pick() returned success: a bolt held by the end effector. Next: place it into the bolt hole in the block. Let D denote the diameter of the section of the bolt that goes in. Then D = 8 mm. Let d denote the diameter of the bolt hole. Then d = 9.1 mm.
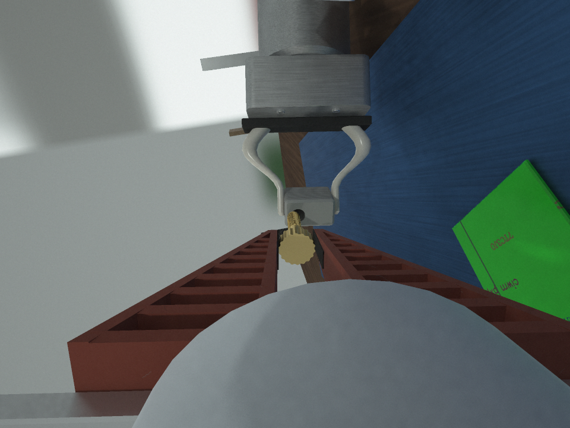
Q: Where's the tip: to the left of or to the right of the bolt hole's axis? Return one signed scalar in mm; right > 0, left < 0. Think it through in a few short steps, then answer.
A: Tip at [293, 216], bolt hole at [298, 215]
Gap along the axis ≈ 0.9 mm
Pushed straight in, it lands at [293, 216]
Its miss has a component of 4.7 px left
Scale that way ≈ 1.56 px/mm
Offset = 4.7 / 1.56 = 3.0 mm
Answer: -3.0
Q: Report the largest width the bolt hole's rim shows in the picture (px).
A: 14
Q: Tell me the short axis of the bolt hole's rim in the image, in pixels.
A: 13
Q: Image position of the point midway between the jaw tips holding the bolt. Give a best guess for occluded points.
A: [295, 236]
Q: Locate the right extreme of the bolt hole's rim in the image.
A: [305, 214]
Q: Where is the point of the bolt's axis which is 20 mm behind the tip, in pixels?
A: [295, 231]
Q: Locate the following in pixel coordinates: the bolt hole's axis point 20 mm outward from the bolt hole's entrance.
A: [300, 230]
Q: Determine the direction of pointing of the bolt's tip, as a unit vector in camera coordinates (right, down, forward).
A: [-0.02, -0.42, 0.91]
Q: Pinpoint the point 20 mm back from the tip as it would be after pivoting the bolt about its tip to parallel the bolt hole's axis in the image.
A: [295, 231]
